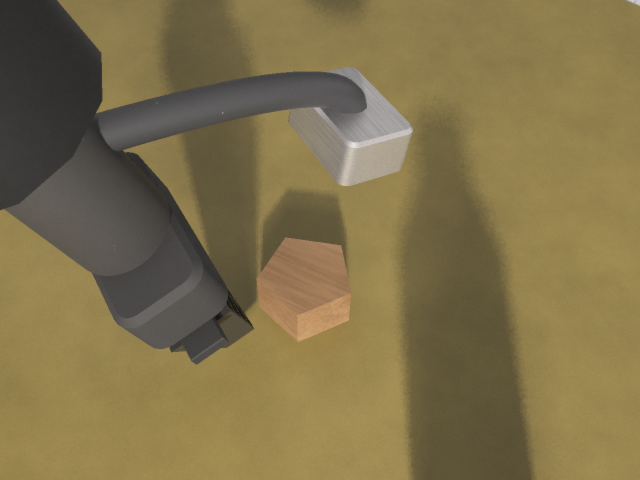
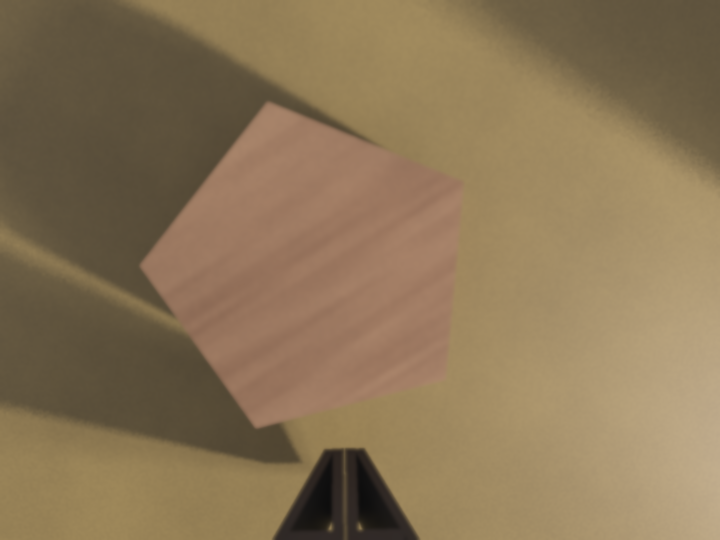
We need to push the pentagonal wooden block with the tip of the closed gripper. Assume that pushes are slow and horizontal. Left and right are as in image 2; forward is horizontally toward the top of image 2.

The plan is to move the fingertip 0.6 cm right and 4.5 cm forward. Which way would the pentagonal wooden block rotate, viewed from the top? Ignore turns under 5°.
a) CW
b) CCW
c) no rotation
b
